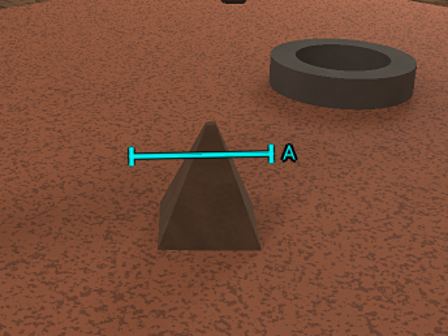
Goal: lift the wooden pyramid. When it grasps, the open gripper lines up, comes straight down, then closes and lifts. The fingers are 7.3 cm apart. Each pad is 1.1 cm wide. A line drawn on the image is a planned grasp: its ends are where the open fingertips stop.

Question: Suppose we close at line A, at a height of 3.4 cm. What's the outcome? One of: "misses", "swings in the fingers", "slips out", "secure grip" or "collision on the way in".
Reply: secure grip
